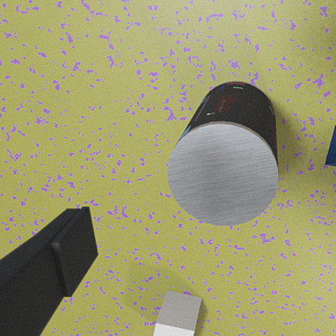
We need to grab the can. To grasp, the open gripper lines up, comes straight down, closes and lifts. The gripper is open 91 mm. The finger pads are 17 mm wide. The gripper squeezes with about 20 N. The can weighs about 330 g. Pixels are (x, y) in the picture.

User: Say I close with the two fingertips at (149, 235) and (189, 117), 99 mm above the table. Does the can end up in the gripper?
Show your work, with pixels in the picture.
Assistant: Way in: a finger hits the can at (194, 130).
Answer: No
